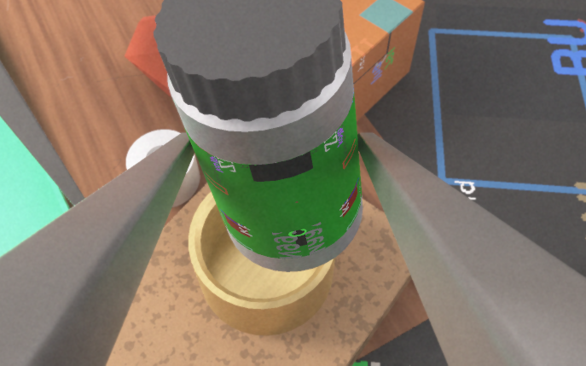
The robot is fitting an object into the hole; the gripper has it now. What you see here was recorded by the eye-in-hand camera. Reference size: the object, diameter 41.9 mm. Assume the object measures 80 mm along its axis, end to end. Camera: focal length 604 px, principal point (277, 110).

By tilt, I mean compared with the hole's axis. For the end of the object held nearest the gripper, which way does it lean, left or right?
left
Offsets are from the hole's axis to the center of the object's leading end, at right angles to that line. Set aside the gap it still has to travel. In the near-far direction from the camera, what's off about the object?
It's too near the camera.
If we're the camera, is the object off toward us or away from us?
toward us
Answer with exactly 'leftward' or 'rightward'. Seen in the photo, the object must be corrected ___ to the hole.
leftward
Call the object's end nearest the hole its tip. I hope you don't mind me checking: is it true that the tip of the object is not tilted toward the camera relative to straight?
No
